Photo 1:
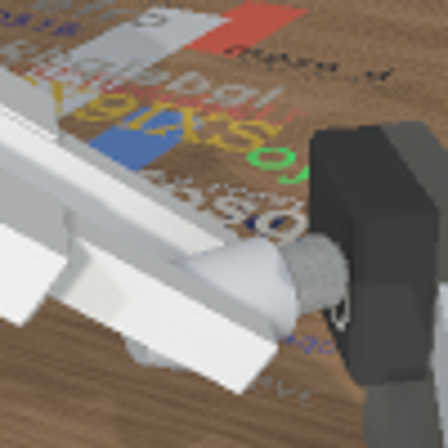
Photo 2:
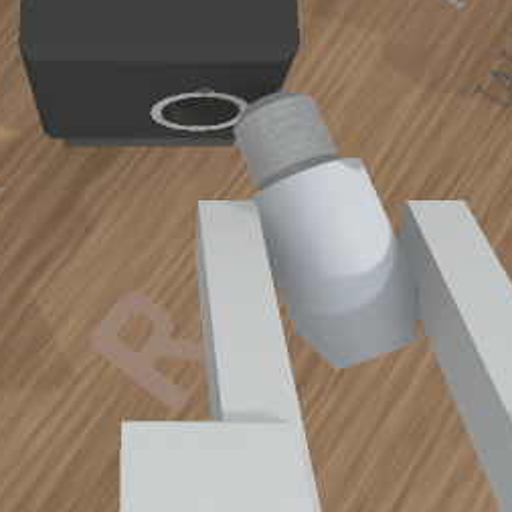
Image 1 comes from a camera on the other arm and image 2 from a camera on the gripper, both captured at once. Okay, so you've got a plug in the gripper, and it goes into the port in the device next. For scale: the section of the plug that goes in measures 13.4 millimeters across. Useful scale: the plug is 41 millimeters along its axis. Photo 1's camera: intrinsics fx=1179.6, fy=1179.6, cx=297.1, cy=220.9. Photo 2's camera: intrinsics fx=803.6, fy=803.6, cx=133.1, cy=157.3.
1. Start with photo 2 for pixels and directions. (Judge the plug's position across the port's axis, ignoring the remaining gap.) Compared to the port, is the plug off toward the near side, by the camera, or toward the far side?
Toward the near side, 9.2 mm.
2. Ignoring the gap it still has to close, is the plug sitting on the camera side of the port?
Yes
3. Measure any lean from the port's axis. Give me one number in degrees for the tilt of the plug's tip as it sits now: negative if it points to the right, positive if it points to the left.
+19°
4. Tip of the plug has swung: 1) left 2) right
1
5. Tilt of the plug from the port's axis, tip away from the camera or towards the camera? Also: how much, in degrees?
towards, 4°
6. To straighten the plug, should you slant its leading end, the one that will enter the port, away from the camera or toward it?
away
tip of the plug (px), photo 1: (335, 266)
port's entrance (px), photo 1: (336, 287)
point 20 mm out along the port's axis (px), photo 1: (237, 297)
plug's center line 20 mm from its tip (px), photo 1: (241, 295)
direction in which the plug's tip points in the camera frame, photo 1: [0.85, -0.24, 0.46]
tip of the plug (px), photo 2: (268, 104)
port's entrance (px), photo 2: (200, 112)
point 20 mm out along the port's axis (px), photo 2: (203, 224)
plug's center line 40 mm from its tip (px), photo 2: (372, 347)
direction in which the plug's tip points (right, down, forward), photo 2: [-0.33, -0.90, 0.29]
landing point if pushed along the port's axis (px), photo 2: (267, 86)
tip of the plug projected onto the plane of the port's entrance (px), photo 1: (351, 264)
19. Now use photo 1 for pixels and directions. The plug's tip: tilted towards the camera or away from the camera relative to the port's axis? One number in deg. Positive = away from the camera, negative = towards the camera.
16
